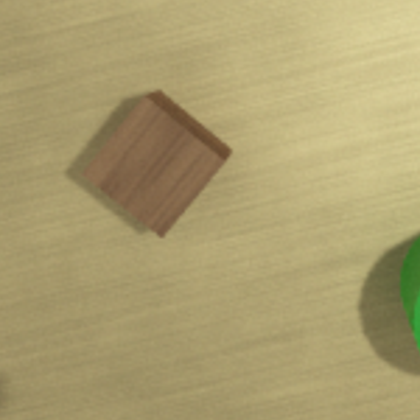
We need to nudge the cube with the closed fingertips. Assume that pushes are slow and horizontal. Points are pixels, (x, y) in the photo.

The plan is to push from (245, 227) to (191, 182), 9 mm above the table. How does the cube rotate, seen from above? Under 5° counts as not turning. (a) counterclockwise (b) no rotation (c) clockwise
b
